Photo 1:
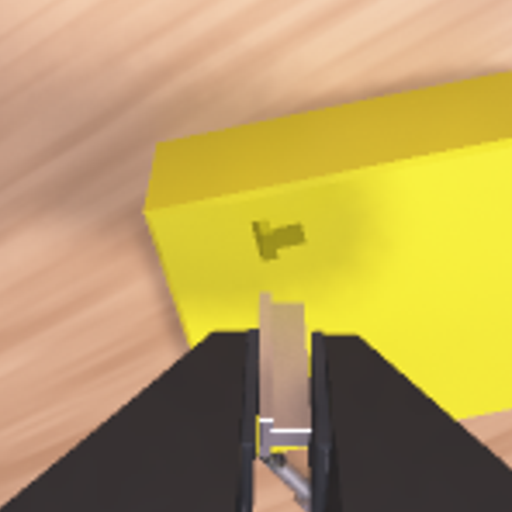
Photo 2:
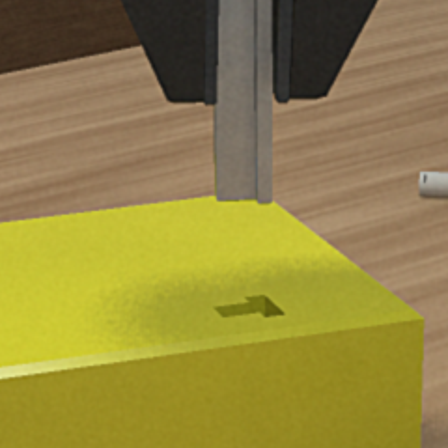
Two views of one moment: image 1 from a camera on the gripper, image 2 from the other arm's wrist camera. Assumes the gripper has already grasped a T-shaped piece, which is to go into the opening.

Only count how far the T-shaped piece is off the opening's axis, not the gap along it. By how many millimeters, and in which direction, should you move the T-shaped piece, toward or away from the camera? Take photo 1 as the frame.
4 mm toward the camera
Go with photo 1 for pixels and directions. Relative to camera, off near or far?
Far
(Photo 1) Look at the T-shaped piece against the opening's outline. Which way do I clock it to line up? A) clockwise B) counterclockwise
B
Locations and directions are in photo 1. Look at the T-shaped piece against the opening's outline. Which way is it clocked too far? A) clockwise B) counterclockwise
A
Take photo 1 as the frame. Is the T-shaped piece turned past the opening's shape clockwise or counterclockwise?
clockwise
